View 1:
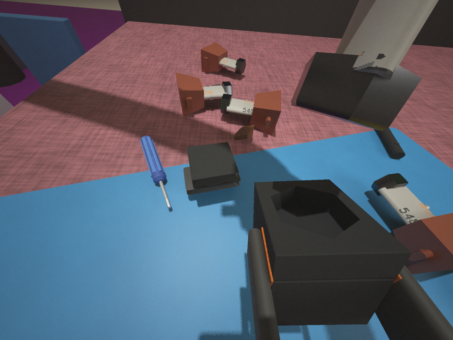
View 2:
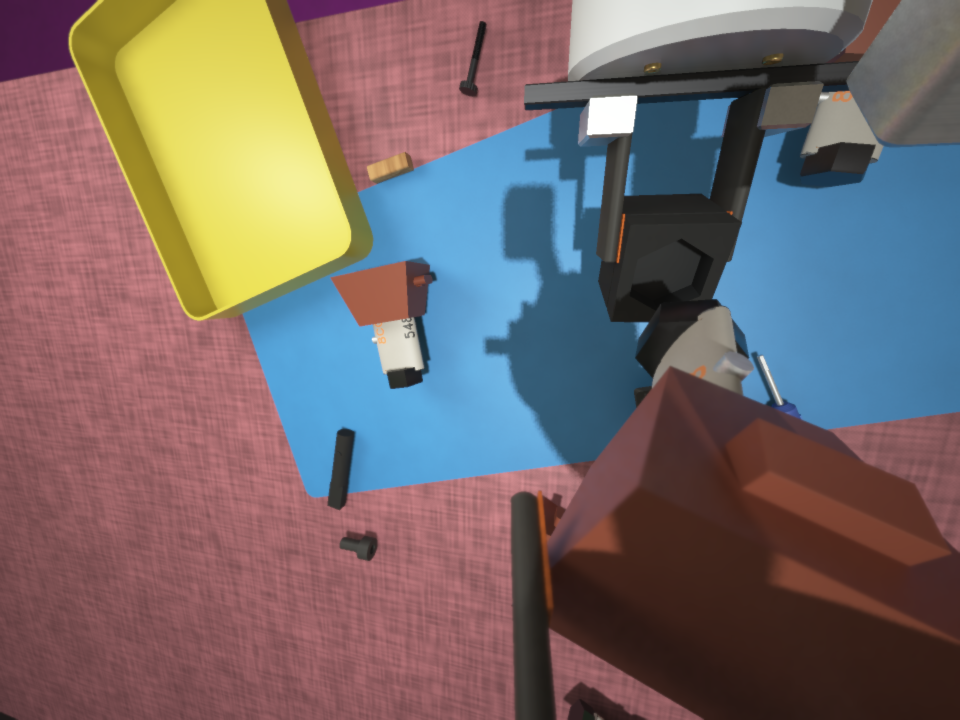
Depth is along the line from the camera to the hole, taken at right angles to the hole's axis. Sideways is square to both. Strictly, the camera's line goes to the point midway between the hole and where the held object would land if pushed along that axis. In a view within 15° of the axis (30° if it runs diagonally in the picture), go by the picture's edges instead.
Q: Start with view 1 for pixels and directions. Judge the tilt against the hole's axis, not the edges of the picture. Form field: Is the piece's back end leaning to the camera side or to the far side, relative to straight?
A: The back end leans 9° to the far side.
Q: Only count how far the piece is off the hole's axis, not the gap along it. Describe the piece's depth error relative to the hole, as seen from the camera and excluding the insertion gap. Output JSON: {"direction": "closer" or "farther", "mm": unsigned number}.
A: {"direction": "farther", "mm": 4}
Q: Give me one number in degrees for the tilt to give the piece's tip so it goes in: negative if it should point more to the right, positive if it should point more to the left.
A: -15°
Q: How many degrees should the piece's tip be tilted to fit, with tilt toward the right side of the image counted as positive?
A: 15°
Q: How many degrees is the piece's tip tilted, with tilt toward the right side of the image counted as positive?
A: -15°
